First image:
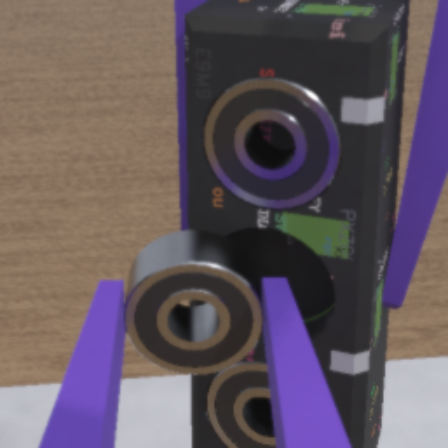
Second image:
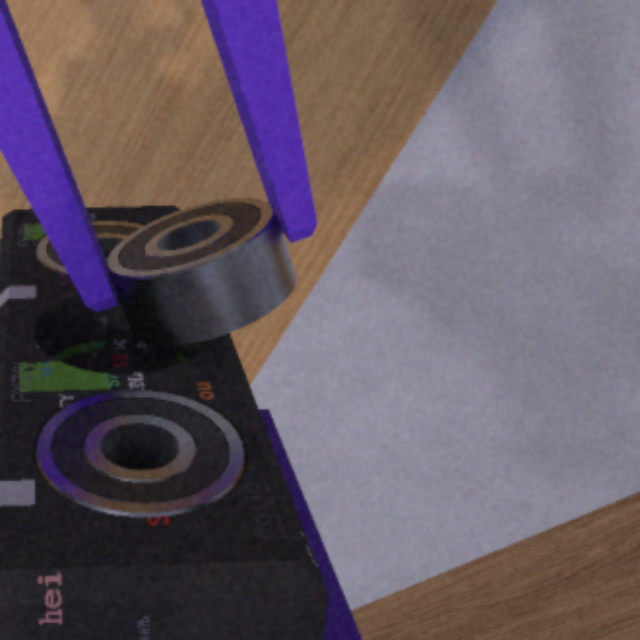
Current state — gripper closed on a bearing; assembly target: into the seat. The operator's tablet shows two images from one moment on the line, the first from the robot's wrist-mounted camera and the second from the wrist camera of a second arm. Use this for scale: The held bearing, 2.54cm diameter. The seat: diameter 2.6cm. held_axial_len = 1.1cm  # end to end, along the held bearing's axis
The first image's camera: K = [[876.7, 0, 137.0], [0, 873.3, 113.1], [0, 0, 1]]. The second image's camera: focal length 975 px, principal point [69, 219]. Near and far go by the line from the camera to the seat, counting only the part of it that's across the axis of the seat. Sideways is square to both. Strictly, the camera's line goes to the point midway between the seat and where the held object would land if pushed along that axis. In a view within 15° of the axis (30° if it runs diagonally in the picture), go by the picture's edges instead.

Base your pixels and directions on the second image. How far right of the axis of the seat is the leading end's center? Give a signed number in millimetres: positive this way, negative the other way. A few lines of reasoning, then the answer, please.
Leading end at [211, 299], seat at [120, 328]
Gap along the axis ≈ 4.6 mm
Pushed straight in, it lands at [210, 327]
Its miss has a component of 90.1 px right
Scale that way ≈ 6.75 px/mm
Offset = 90.1 / 6.75 = 13.3 mm
Answer: +13.3

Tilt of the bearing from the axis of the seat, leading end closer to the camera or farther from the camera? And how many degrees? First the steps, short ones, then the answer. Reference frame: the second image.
If it were straight, the bearing would be seen about 63° from end-on
It's seen about 67° from end-on
Its tail end leans 67 - 63 = 4° farther from the camera, so its leading end points closer to the camera
Answer: 4 degrees closer

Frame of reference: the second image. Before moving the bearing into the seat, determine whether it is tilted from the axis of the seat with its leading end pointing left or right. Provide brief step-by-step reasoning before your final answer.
Leading end at [211, 299]
10 mm back along its center line: [189, 239]
If it were straight, that would be at [214, 237]
The difference has a component of 24.3 px left
At about 7.02 px/mm, that's 24.3 / 7.02 = 3.5 mm
Its tail end leans asin(3.5 / 10) = 20° that way, so its leading end points right
Answer: right
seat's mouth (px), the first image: [267, 288]
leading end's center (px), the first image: [193, 286]
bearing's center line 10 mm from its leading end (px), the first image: [193, 318]
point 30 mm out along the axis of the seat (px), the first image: [218, 378]
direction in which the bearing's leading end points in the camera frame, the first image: [0.05, -0.42, 0.91]
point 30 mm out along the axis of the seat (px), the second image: [121, 135]
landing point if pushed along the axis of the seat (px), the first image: [201, 274]

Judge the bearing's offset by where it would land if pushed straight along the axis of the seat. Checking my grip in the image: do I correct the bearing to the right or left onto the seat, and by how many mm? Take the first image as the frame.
Right, 12.1 mm

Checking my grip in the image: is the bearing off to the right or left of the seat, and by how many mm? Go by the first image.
Left, 12.1 mm
